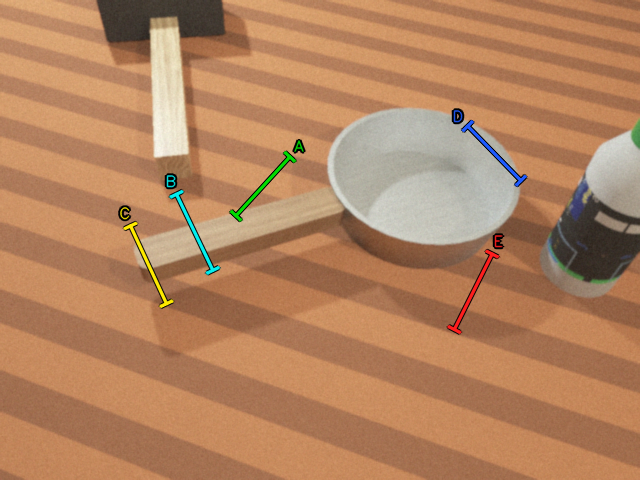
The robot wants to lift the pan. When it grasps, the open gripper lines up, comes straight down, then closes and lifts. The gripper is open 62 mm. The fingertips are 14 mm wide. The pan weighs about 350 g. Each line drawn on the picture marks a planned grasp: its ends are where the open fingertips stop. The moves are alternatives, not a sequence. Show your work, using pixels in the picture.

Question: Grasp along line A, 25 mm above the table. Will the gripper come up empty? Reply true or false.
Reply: Open fingertips: [235, 215] and [289, 156]
Way in: a finger hits the pan at [239, 217].
Answer: true

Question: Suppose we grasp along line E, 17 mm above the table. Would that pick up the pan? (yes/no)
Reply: Open fingertips: [454, 329] and [492, 254]
Way in: a finger hits the pan at [494, 229].
Answer: no
